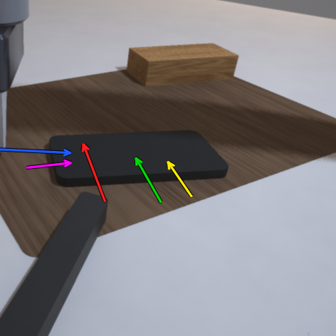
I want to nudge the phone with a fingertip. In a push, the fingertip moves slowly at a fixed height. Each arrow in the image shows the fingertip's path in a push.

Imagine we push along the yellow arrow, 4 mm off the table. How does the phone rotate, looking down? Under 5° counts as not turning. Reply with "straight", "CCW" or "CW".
CCW

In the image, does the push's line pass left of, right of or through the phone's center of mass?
Right of it

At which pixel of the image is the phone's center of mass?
(134, 155)

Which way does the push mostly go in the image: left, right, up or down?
up
